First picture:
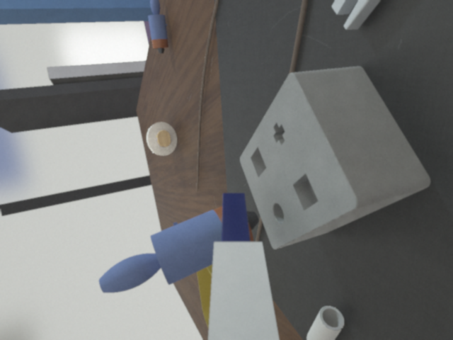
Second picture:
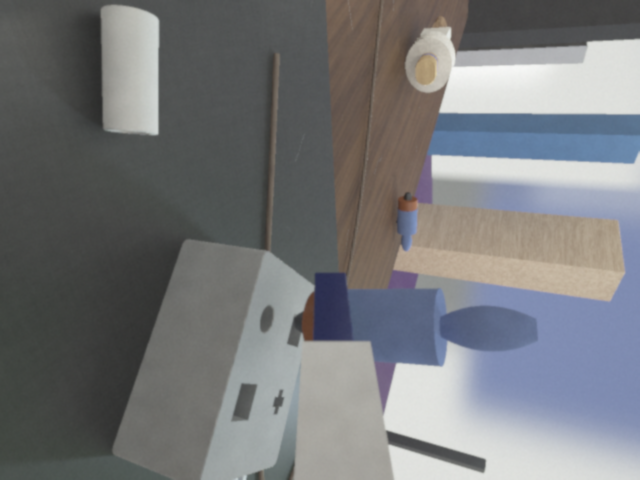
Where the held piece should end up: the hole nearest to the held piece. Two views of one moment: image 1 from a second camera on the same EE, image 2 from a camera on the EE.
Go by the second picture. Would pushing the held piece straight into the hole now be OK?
Not yet. Tilt the held piece's tail end 9° down in the image and 6° farther from the camera, pivoting on its tip. Shift the held piece 1.2 mm down in the image and 1.5 mm closer to the camera. Then slide it straight in.
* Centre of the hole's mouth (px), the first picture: (278, 213)
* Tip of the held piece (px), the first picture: (256, 216)
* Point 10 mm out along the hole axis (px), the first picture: (260, 218)
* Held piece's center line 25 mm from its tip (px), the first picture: (209, 237)
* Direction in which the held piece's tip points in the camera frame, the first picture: [0.90, -0.35, 0.25]
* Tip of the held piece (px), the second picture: (298, 322)
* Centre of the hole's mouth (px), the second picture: (267, 319)
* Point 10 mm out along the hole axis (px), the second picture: (292, 324)
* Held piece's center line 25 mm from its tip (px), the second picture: (365, 324)
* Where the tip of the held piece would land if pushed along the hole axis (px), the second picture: (269, 316)
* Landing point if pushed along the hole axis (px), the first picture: (276, 211)
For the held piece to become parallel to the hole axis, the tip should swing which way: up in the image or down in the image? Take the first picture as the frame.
Down
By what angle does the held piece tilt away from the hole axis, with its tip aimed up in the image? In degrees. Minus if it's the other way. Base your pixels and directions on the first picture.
8
